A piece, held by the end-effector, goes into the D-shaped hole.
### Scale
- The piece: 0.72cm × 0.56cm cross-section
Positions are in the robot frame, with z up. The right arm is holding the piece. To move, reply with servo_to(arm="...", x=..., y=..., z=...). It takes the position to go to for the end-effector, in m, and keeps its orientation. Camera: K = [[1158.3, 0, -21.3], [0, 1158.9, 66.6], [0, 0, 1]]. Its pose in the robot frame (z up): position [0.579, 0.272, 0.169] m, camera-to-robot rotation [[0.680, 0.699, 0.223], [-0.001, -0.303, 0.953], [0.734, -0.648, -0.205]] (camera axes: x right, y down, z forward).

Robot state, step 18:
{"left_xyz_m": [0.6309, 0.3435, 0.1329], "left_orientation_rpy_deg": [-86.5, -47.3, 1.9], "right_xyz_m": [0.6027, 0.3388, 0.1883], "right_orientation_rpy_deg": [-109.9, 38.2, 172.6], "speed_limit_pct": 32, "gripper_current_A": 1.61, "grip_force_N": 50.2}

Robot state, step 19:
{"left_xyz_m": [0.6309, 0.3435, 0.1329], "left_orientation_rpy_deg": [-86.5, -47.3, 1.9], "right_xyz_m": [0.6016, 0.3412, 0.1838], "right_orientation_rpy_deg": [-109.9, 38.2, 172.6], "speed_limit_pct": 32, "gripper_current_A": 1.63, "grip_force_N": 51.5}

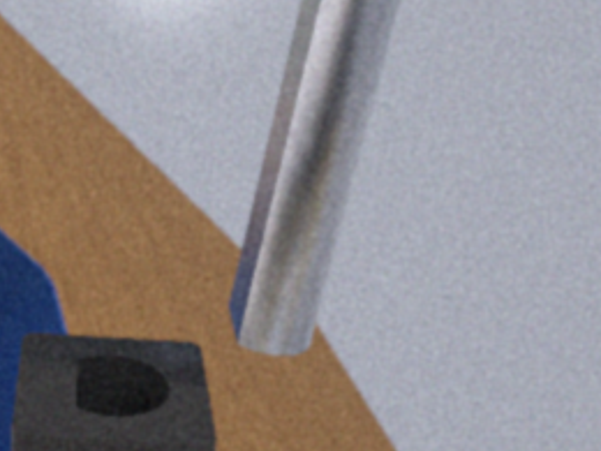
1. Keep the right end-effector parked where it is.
servo_to(arm="right", x=0.6016, y=0.3412, z=0.1838)
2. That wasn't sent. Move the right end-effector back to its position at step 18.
servo_to(arm="right", x=0.6027, y=0.3388, z=0.1883)
